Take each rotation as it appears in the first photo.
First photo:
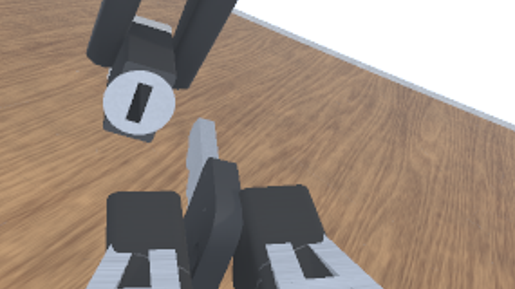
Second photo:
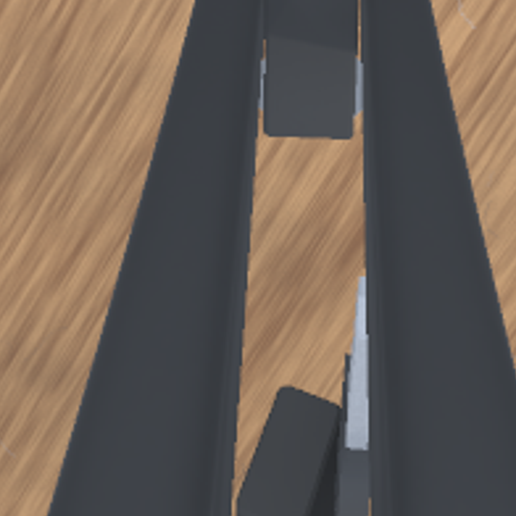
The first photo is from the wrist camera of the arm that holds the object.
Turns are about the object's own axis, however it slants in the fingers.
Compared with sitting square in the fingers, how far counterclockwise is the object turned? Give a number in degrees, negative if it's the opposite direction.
-16
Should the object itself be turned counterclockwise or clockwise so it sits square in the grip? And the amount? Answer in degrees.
16° counterclockwise
